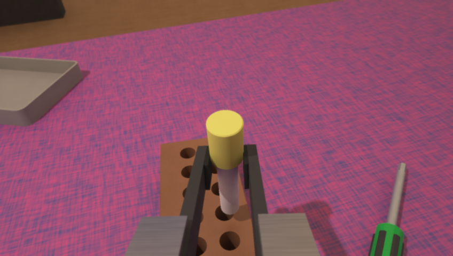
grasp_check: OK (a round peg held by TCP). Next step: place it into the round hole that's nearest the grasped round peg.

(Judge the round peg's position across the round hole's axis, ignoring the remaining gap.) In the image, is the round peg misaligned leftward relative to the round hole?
No

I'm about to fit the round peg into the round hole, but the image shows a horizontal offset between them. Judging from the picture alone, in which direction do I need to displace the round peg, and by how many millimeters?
Left, 4 mm.

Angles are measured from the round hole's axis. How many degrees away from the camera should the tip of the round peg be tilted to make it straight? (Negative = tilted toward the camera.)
-6.8°

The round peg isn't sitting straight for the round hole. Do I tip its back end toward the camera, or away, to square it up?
Away

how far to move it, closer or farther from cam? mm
farther, 5 mm

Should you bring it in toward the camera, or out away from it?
Out away from it

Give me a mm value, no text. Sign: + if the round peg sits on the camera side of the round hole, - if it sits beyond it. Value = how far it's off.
5
